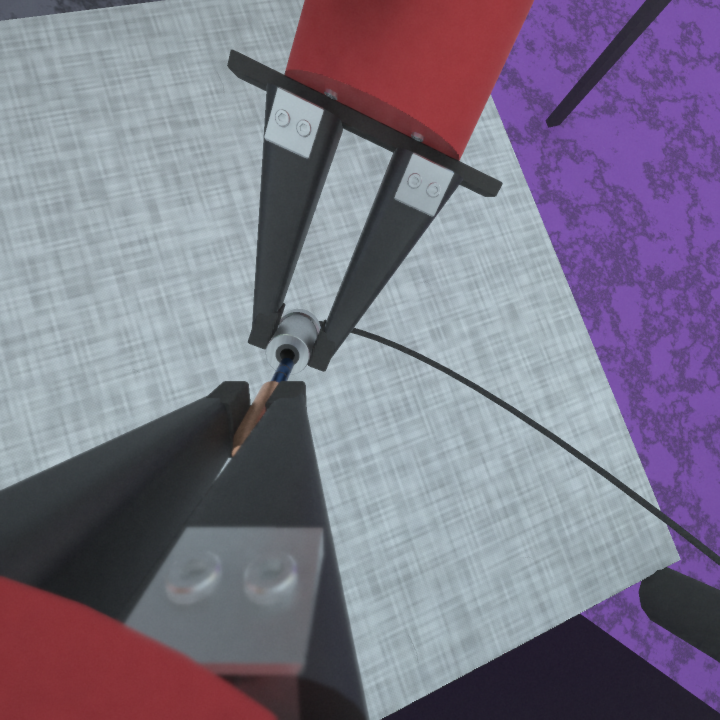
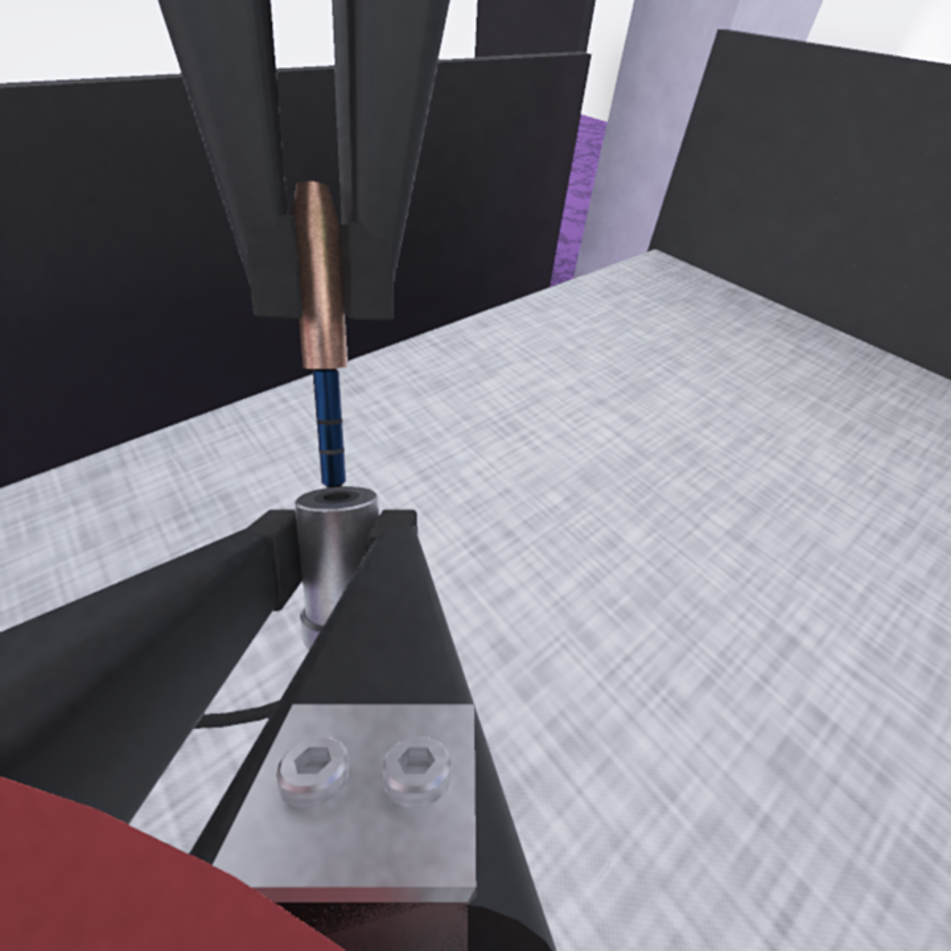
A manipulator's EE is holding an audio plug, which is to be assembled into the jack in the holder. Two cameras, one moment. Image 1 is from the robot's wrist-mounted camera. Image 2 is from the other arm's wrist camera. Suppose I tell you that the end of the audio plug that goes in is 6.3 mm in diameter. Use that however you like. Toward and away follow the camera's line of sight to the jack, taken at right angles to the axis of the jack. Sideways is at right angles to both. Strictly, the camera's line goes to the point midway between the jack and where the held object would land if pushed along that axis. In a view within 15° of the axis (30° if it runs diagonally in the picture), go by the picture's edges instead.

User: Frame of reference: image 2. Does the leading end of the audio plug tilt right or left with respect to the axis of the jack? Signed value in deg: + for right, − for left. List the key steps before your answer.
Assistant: Leading end at (334, 485)
50 mm back along its center line: (319, 279)
If it were straight, that would be at (318, 279)
The difference has a component of 0.8 px right
At about 4.49 px/mm, that's 0.8 / 4.49 = 0.2 mm
Its tail end leans asin(0.2 / 50) = 0° that way
Final answer: 0
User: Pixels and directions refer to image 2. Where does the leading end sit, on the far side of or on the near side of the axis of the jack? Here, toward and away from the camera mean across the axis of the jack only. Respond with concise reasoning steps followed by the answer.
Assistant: Image 2: leading end at (334, 485), jack at (337, 496)
Image 1: leading end at (287, 363), jack at (287, 355)
Let g be the gap along the axis, d the offset away from image 2's camera, and s the offset to the right in image 2
s ≈ -0.5 mm
In image 2 it looks 3.1 mm out along the axis: 0.96 g + 0.29 d = 3.1
In image 1 it looks 3.5 mm out along the axis: 0.42 g + 0.85 d + 0.32 s = 3.5
Solving: g = 2.3 mm, d = 3.2 mm
Final answer: far side
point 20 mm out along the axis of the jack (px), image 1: (278, 373)
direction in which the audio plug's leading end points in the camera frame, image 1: [0.01, -0.38, 0.92]
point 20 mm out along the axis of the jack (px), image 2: (331, 418)
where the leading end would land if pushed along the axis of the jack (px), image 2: (334, 493)
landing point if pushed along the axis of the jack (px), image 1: (288, 361)
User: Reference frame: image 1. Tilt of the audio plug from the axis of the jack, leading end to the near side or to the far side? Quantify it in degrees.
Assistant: 1° to the far side
